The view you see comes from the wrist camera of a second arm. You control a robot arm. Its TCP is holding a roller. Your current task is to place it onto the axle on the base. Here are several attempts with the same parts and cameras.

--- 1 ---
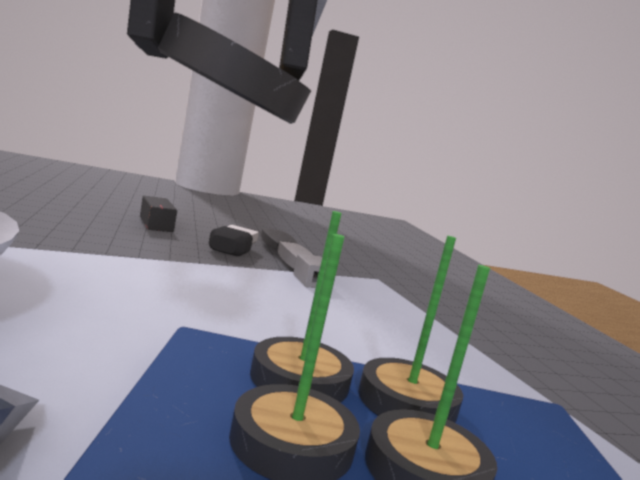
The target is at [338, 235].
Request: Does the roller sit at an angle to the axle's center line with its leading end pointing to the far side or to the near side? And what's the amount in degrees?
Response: 0 deg

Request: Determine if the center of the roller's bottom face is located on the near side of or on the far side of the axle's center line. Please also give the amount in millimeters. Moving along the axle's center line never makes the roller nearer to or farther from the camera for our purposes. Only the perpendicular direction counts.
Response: Near side, 2.1 mm

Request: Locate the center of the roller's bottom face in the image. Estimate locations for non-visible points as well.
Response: [227, 89]

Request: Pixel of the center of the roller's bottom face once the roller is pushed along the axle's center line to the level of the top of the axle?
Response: [206, 210]

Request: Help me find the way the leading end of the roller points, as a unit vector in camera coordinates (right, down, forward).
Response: [-0.48, 0.86, 0.17]

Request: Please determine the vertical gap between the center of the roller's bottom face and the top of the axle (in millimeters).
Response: 30.3 mm

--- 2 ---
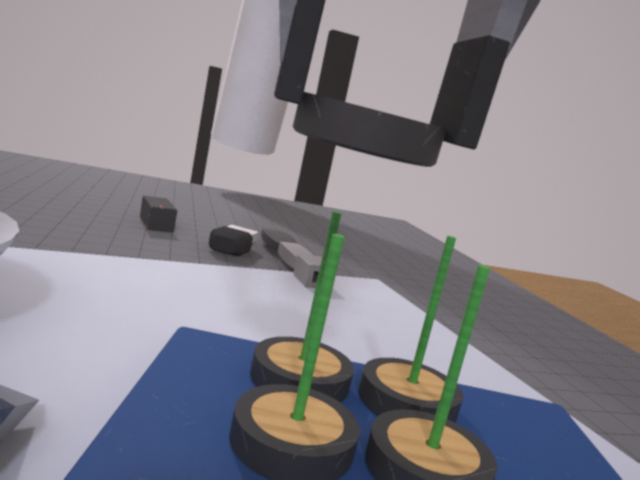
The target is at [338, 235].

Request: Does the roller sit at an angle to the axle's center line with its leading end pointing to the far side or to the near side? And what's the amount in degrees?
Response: Far side, 2 deg

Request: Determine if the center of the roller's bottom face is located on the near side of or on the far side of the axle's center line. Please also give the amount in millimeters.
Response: Near side, 5.0 mm

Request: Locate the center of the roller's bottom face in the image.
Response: [363, 147]

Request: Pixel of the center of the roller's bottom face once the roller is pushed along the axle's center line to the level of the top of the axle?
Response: [342, 240]

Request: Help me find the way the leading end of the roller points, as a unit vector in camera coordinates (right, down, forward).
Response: [-0.25, 0.94, 0.24]

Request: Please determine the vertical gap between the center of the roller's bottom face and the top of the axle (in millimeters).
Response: 23.6 mm

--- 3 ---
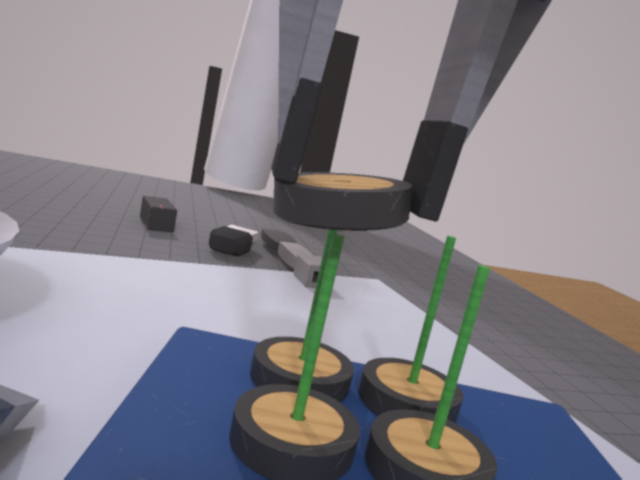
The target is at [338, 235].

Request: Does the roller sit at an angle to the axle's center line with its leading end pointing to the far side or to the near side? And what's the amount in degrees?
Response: Far side, 2 deg

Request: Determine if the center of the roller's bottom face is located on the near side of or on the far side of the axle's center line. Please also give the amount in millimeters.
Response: Far side, 2.9 mm

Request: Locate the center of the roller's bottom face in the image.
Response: [340, 216]

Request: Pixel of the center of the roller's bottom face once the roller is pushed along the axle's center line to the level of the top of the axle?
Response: [336, 233]

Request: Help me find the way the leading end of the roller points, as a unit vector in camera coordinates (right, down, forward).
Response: [-0.05, 0.97, 0.24]

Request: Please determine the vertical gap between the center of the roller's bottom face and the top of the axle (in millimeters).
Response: 4.7 mm
